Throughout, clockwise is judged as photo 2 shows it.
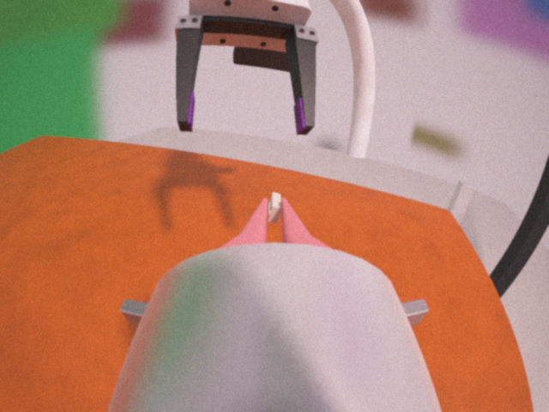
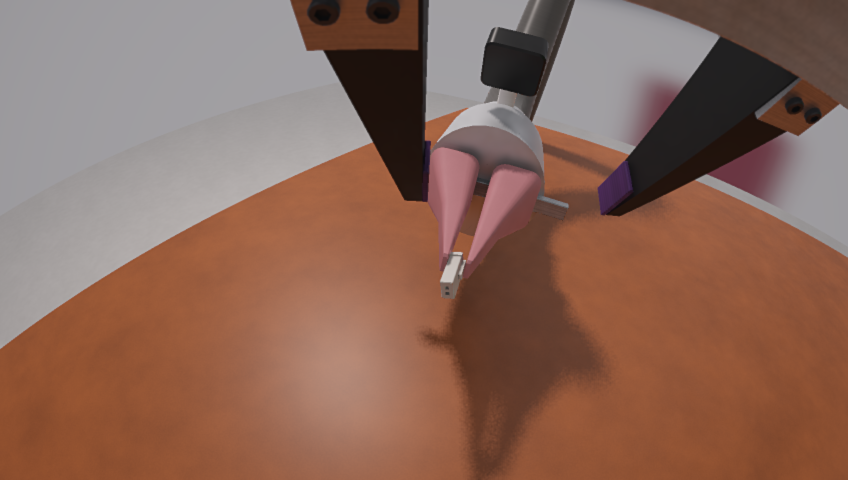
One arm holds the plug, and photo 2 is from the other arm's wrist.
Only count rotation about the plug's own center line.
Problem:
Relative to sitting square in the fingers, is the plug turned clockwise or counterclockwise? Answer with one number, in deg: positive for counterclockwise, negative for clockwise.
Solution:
17
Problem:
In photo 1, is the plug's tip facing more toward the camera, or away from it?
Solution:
Away
